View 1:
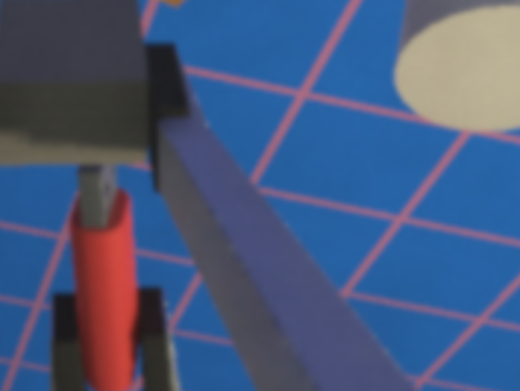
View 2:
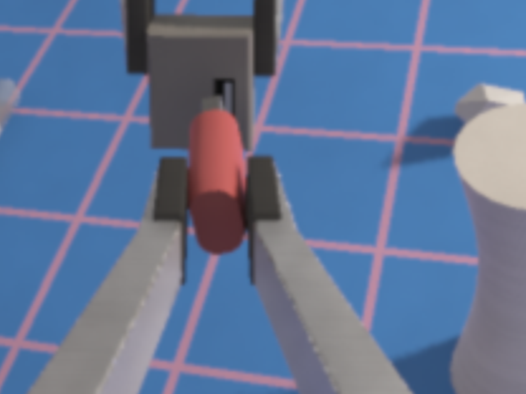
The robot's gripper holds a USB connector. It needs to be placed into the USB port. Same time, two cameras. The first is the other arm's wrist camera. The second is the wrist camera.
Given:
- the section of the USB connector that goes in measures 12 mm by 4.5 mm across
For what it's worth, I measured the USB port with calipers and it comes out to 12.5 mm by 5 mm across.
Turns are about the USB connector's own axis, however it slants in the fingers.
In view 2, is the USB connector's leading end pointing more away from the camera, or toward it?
away

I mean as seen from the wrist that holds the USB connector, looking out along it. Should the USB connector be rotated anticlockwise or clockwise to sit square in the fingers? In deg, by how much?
12.0° clockwise

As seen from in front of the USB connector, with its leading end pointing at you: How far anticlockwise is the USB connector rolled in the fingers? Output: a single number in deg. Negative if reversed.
-12.0

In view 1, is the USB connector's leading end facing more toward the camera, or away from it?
toward
